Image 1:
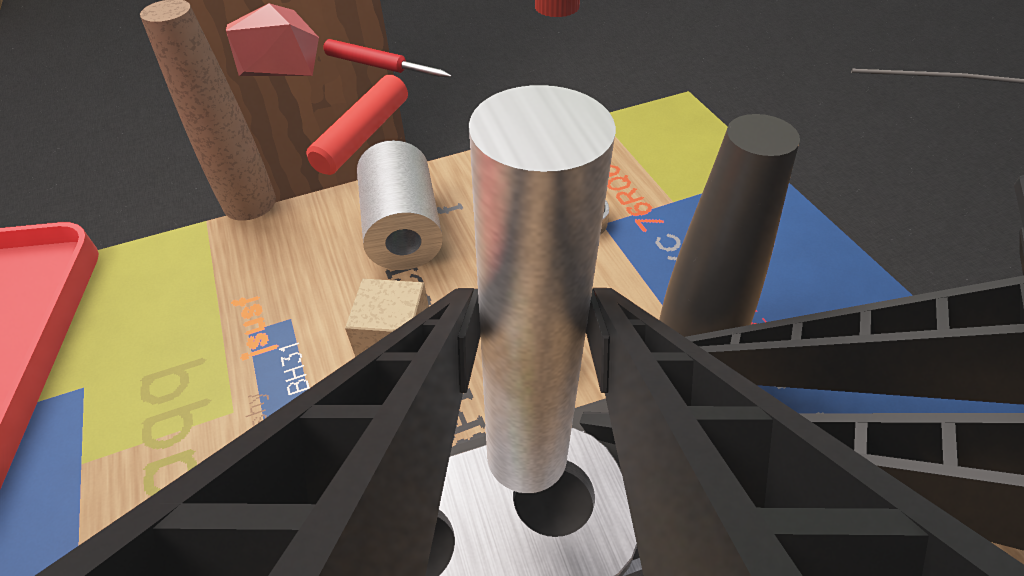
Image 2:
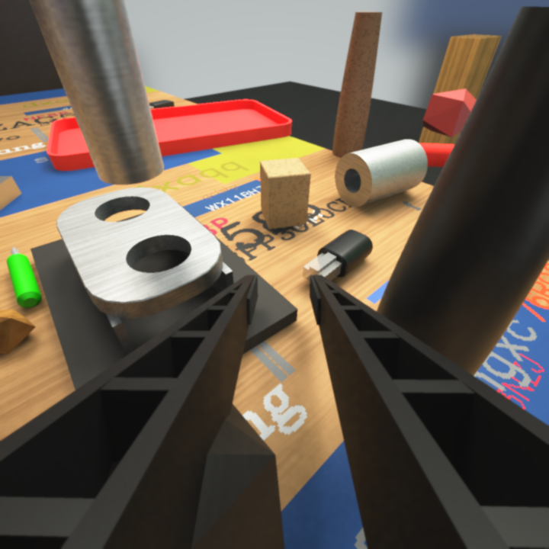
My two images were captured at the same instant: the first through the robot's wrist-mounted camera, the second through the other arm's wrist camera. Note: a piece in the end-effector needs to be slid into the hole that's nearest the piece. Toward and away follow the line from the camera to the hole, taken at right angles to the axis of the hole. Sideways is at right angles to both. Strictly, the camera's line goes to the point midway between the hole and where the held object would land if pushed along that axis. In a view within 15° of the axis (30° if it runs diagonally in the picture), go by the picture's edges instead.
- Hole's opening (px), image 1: (553, 495)
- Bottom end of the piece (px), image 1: (527, 454)
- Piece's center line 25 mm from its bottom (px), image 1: (529, 403)
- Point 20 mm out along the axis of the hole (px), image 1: (555, 464)
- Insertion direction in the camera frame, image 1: [0.02, 0.66, 0.75]
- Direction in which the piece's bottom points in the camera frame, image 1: [-0.01, 0.66, 0.75]
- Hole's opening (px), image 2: (159, 252)
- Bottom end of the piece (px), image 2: (132, 170)
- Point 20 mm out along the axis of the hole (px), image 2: (144, 204)
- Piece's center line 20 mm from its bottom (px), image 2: (111, 103)
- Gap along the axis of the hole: 28.8 mm
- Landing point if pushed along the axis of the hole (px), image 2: (154, 242)
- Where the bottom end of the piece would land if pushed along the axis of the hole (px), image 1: (527, 501)

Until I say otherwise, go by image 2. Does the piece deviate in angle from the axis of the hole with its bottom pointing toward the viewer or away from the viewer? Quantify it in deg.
2 degrees away

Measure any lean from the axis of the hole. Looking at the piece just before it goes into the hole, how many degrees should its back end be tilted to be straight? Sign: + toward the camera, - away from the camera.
-2°

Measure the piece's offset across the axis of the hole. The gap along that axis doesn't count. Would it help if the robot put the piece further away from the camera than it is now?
No
